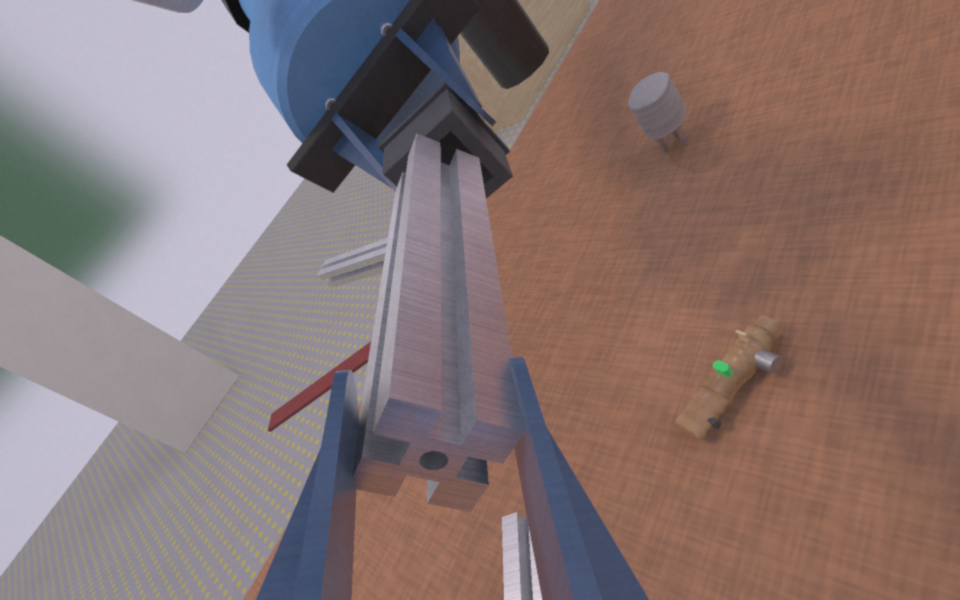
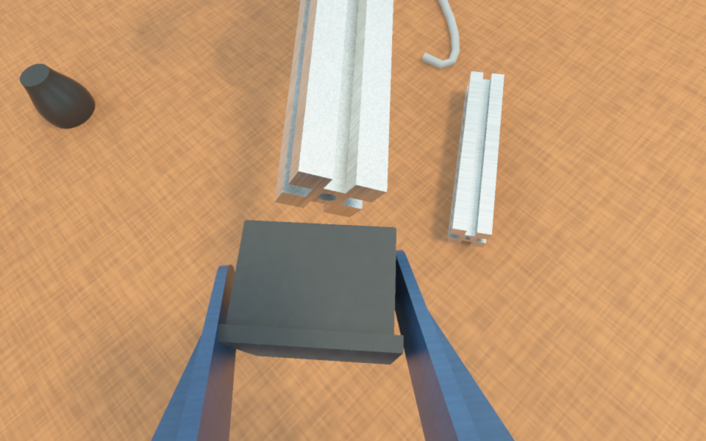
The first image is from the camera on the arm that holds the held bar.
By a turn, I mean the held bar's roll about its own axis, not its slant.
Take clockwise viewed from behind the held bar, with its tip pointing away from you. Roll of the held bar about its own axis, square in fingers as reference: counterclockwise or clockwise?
clockwise
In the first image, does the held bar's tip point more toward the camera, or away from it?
away
